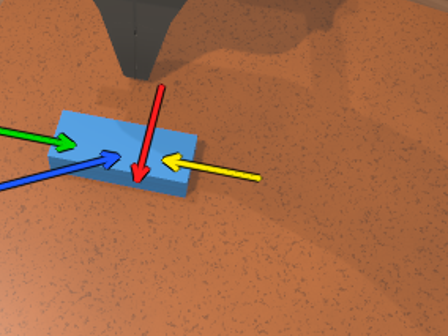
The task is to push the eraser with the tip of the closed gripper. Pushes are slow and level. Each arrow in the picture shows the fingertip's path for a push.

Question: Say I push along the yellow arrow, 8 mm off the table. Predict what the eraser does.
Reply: It slides along with almost no turn.
